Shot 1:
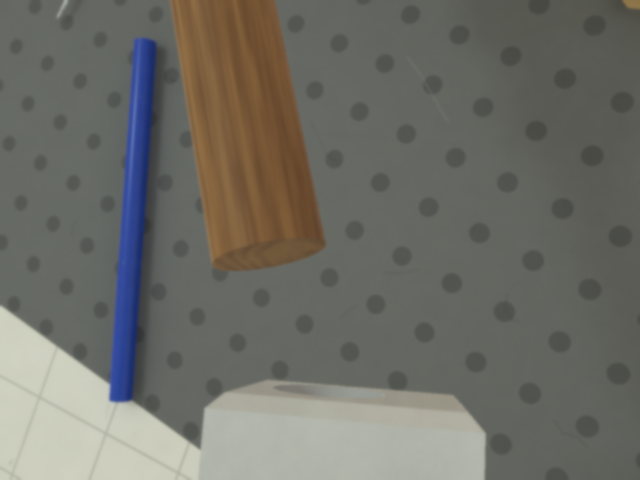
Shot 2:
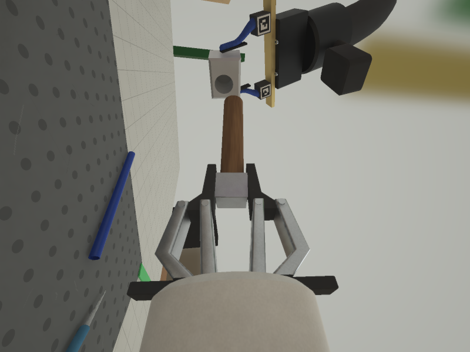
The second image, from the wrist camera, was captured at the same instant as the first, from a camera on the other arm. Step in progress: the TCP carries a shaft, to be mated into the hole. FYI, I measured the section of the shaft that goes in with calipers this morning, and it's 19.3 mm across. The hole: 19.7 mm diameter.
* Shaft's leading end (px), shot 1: x=269, y=255
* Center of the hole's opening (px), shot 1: x=328, y=390
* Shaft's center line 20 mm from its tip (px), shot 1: x=249, y=146
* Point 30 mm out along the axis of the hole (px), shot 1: x=339, y=222
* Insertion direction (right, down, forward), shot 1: [-0.07, 0.99, -0.16]
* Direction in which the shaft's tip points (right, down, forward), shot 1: [0.20, 0.95, -0.24]
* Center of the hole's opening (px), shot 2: x=223, y=84
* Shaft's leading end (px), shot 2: x=233, y=103
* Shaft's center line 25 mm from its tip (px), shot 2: x=233, y=121
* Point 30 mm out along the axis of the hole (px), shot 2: x=223, y=96
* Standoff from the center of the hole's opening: 22.2 mm
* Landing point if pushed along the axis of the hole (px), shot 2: x=232, y=94
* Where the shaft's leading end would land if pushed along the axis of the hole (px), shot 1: x=258, y=390

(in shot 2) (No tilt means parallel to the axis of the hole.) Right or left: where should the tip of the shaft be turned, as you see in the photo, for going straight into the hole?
left

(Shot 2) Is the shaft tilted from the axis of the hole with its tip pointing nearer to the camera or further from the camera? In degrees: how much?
16 degrees nearer

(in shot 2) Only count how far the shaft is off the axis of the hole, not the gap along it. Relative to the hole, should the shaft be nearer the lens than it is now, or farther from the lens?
Nearer

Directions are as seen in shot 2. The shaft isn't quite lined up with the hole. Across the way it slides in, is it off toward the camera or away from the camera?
away

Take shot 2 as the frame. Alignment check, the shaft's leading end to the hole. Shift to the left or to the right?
Left

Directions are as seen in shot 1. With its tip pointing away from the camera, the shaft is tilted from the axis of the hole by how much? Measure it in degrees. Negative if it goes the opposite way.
-6
